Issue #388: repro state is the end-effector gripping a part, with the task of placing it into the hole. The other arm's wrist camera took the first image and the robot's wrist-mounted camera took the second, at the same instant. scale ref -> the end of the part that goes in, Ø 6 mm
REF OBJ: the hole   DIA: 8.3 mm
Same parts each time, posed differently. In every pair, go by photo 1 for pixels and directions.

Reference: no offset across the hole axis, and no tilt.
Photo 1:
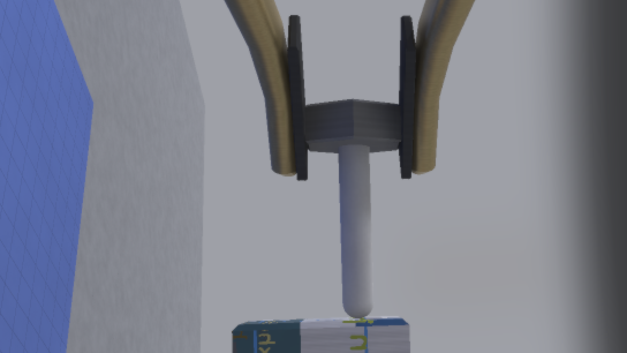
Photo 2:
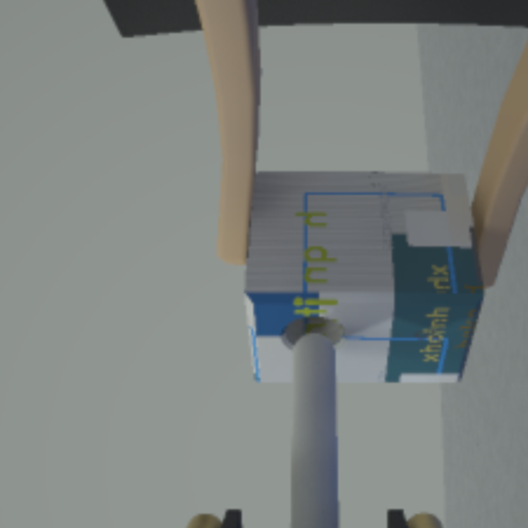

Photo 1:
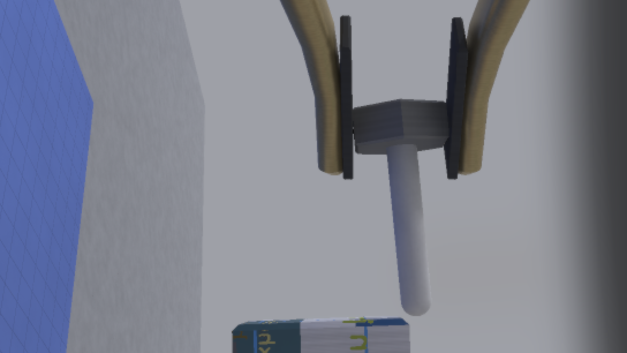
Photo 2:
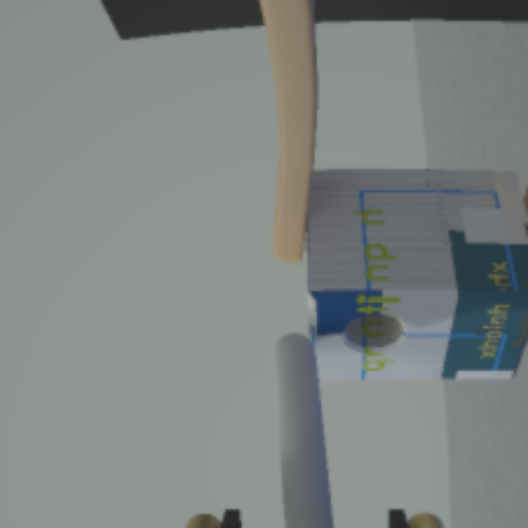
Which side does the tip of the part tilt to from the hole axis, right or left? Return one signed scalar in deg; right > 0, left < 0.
4
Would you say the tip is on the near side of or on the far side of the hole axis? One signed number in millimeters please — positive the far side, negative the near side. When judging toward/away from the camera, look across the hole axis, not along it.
0.6
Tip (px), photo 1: (417, 316)

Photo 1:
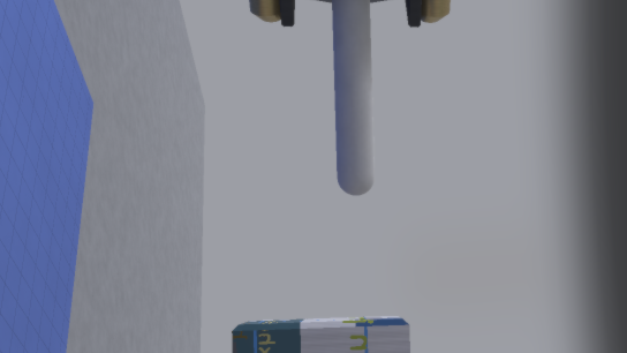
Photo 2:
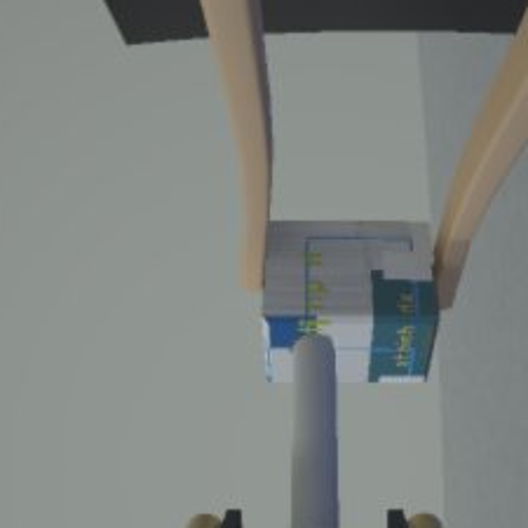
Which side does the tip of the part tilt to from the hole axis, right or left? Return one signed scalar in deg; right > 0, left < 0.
0
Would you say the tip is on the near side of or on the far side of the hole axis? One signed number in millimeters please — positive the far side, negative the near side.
-32.0
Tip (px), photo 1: (356, 195)

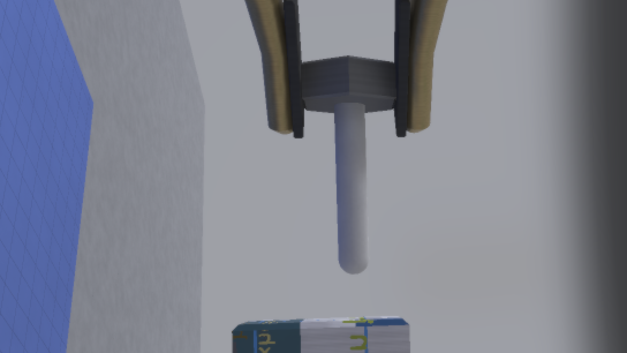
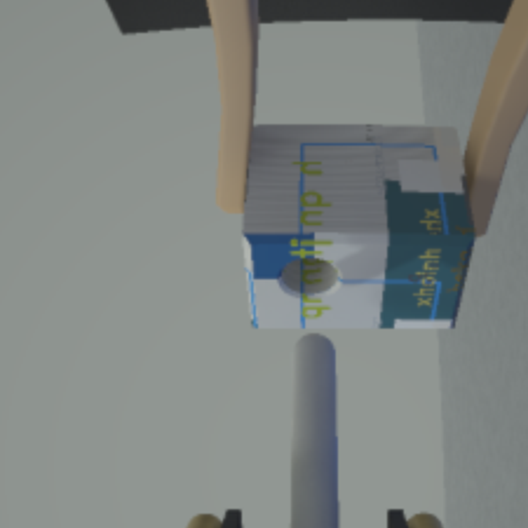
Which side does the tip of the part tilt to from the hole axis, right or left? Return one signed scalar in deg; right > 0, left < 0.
0
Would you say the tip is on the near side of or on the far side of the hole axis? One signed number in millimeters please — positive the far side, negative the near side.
2.4
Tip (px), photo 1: (354, 274)
